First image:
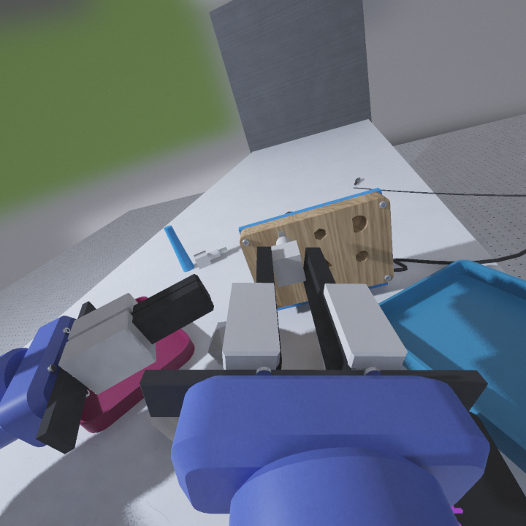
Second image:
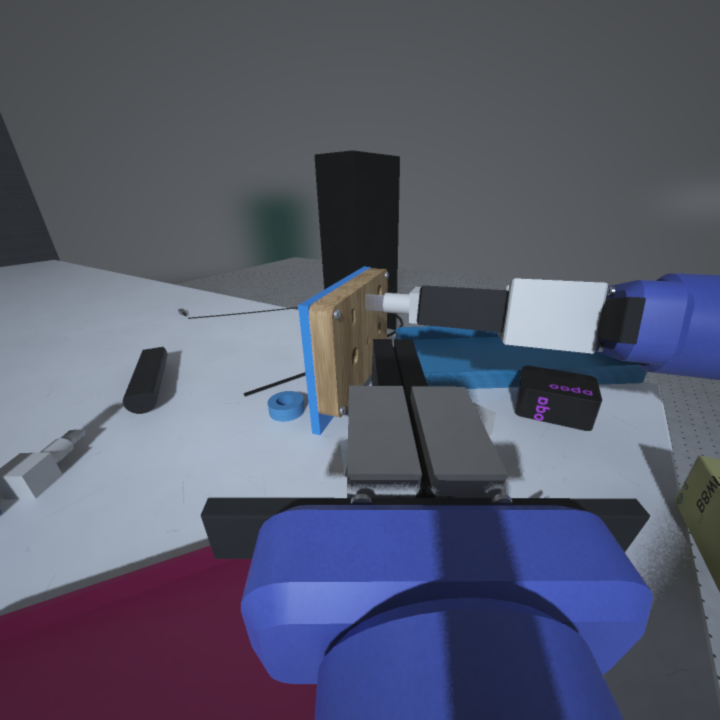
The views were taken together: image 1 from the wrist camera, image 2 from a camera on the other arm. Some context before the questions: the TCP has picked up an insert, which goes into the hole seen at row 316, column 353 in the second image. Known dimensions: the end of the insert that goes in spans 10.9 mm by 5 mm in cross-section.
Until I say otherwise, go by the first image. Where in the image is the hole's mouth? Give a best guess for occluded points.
(283, 244)
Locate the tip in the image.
(282, 236)
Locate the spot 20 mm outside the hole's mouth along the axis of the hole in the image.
(286, 255)
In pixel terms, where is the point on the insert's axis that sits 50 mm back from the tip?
(288, 270)
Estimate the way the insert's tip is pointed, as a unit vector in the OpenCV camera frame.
[-0.01, -0.50, 0.87]
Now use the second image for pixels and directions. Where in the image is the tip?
(366, 301)
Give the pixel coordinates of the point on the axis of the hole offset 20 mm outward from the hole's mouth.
(381, 319)
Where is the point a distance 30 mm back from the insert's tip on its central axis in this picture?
(410, 304)
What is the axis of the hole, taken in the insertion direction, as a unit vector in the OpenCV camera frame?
[-0.94, -0.13, 0.32]
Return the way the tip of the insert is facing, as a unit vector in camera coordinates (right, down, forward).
[-0.94, -0.12, 0.32]
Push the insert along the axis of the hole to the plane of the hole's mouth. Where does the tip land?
(353, 300)
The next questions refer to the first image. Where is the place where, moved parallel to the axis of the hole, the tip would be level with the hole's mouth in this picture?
(281, 231)
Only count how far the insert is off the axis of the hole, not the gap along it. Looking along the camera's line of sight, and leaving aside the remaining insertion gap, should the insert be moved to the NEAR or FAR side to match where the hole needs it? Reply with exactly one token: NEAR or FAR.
FAR
